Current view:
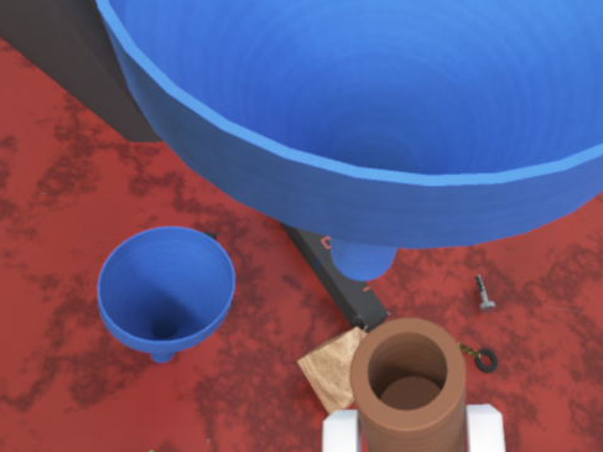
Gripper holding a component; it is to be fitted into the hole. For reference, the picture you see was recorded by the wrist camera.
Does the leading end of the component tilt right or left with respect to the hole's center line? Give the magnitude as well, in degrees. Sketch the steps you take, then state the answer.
Leading end at [362, 250]
50 mm back along its center line: [390, 78]
If it were straight, that would be at [321, 26]
The difference has a component of 59.1 px right
At about 8.1 px/mm, that's 59.1 / 8.1 = 7.3 mm
Its rear end leans asin(7.3 / 50) = 8° that way, so its leading end points left
=> left, 8°

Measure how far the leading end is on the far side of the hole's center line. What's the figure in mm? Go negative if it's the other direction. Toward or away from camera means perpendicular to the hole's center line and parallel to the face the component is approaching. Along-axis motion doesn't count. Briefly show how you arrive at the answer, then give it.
Leading end at [362, 250], hole at [407, 369]
Gap along the axis ≈ 23.7 mm
Pushed straight in, it lands at [374, 315]
Its miss has a component of 59.2 px away from the camera
Scale that way ≈ 4.63 px/mm
Offset = 59.2 / 4.63 = 12.8 mm
=> 12.8

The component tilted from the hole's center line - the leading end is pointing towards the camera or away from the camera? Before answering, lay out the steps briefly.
If it were straight, the component would be seen about 35° from end-on
It's seen about 24° from end-on
Its rear end leans 35 - 24 = 11° towards the camera, so its leading end points away from the camera
=> away
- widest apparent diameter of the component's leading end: 64 px
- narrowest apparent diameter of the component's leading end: 59 px
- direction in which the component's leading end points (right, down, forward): [-0.12, 0.57, 0.81]
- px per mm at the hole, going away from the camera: 5.0
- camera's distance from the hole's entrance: 13.3 cm
